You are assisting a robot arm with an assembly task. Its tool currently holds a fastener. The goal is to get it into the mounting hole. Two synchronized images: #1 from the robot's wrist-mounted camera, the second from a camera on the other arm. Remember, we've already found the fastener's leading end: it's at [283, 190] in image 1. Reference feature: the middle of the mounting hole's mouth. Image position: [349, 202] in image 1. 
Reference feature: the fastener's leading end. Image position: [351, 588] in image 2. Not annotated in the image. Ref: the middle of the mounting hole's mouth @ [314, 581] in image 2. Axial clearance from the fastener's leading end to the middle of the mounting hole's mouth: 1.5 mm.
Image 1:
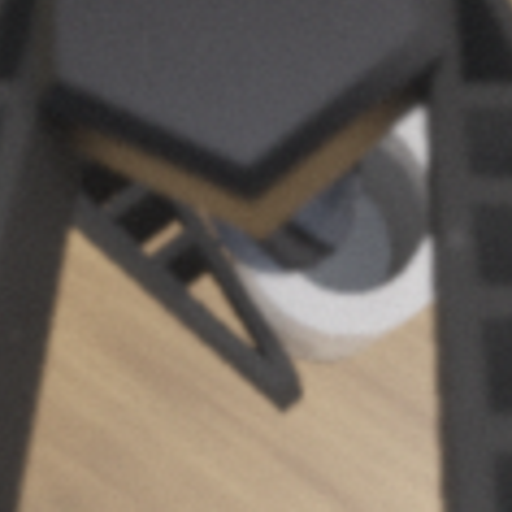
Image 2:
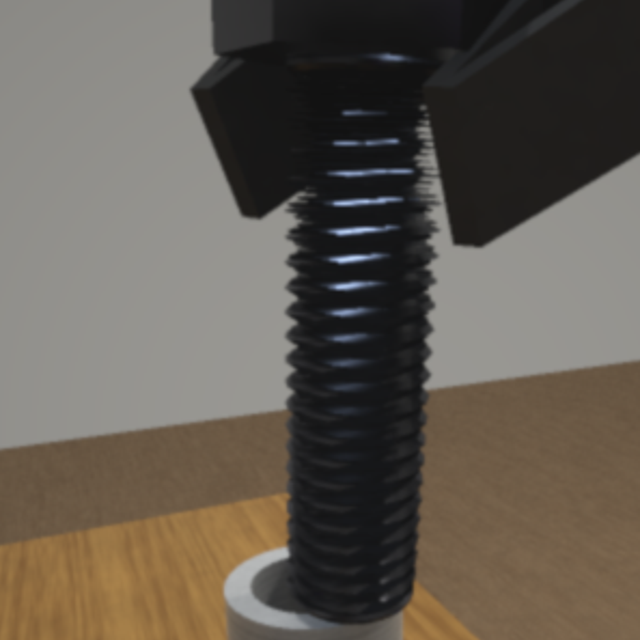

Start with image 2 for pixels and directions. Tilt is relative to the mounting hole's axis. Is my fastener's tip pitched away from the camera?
Yes.
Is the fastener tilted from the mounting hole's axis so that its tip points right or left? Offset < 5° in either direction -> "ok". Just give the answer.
ok
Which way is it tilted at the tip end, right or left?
left
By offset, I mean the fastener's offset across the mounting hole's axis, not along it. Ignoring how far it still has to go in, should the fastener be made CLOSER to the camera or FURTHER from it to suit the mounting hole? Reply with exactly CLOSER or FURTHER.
FURTHER
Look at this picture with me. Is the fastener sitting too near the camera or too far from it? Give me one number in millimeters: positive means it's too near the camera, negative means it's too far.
+5 mm
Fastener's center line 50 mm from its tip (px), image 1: [251, 43]
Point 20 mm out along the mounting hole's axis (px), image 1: [367, 169]
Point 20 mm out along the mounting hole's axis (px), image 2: [310, 434]
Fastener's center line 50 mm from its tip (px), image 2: [364, 155]
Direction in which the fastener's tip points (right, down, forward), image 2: [-0.04, 0.93, 0.38]
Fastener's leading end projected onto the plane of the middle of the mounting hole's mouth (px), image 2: [351, 599]
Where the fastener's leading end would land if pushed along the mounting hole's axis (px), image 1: [282, 192]
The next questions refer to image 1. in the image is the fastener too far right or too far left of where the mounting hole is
too far left
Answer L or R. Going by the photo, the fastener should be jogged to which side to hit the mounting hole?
R
